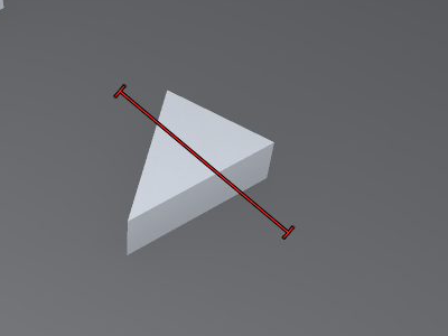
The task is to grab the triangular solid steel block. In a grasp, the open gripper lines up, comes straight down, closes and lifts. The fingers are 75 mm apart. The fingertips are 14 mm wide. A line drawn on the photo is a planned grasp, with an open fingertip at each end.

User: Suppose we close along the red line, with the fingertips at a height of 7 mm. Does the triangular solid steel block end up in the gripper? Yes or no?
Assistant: Yes
